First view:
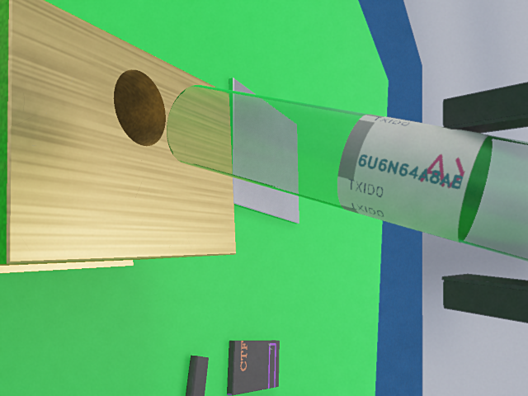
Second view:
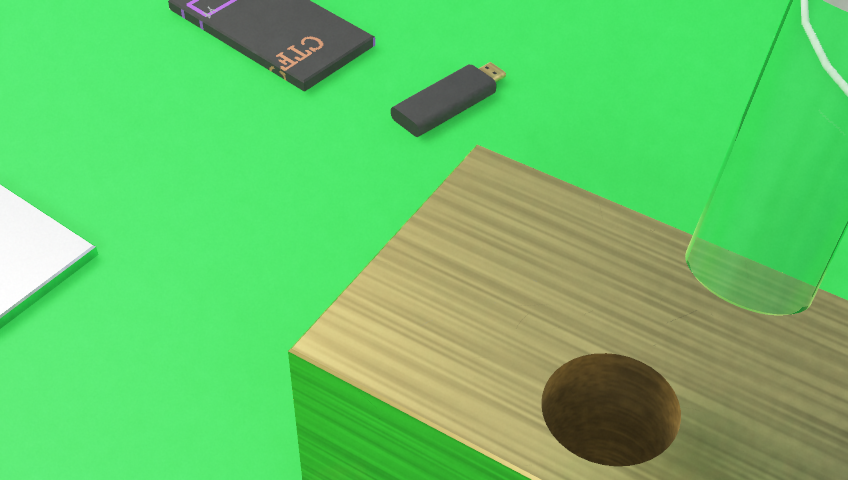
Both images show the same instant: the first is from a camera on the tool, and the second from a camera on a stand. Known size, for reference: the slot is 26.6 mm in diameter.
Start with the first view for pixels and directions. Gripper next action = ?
Tilt the held test tube's back end 18° toward the top of the picture and 10° away from the viewer, pivoting on its tip. Move the held test tube 8 mm toward the top of the picture and 19 mm away from the viewer. Then guide it straight in.
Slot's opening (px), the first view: [141, 108]
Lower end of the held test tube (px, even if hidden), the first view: [192, 124]
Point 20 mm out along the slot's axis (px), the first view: [188, 97]
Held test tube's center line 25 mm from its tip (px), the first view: [263, 141]
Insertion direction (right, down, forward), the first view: [-0.89, 0.10, 0.45]
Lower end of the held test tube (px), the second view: [746, 280]
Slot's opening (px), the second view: [610, 407]
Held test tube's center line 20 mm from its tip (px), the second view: [789, 182]
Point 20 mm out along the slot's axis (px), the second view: [624, 341]
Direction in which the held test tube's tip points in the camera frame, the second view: [-0.24, 0.84, 0.49]
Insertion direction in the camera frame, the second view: [-0.01, 0.70, 0.72]
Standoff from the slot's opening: 32 mm
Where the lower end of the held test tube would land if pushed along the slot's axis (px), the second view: [714, 390]
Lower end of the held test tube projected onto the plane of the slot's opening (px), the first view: [110, 141]
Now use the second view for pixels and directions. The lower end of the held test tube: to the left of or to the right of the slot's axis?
Right
